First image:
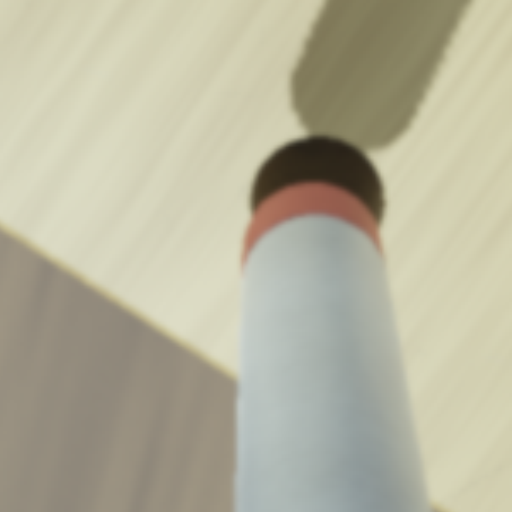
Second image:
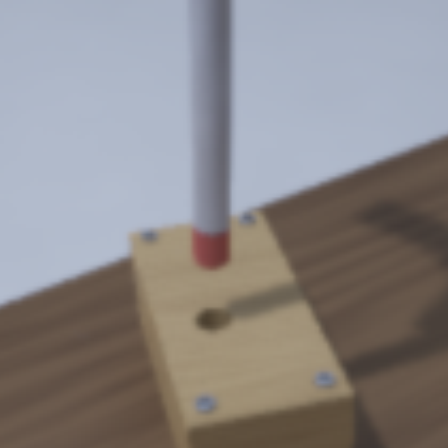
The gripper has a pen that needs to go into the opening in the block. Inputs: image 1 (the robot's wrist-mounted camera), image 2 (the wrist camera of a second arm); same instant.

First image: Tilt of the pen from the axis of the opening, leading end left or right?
Left
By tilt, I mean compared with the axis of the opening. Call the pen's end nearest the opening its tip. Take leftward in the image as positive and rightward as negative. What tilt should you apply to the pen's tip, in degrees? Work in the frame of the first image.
-2°
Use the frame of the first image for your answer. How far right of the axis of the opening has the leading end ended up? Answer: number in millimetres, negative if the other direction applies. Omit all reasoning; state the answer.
-0.2
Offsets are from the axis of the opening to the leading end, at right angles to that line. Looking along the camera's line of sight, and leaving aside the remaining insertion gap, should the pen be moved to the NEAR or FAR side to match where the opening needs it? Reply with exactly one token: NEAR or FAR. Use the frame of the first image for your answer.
FAR
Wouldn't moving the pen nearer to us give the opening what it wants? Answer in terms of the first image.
No
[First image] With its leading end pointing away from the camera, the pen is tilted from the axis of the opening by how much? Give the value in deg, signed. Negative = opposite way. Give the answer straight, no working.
3
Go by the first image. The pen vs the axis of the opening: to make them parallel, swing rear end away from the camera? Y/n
Yes
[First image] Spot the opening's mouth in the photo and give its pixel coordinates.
[317, 201]
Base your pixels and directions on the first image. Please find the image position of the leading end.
[311, 248]
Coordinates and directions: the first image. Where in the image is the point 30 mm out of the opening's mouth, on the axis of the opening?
[310, 331]
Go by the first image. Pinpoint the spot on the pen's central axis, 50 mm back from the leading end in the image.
[330, 477]
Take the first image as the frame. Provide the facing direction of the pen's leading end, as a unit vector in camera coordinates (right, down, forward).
[-0.06, -0.13, 0.99]
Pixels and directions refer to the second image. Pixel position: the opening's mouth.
[213, 319]
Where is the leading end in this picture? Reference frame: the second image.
[212, 262]
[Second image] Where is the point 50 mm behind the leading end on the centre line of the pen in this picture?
[210, 61]
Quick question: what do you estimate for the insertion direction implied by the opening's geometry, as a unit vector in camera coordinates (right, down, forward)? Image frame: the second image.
[0.03, 0.75, 0.66]
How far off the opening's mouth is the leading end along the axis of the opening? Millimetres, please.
16.7 mm
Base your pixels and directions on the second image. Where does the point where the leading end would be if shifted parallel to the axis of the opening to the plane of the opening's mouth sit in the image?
[216, 316]
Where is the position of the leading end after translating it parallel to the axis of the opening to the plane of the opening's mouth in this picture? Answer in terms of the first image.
[315, 182]
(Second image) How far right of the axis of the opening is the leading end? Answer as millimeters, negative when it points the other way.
0.9
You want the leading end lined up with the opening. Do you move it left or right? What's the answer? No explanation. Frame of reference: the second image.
Left
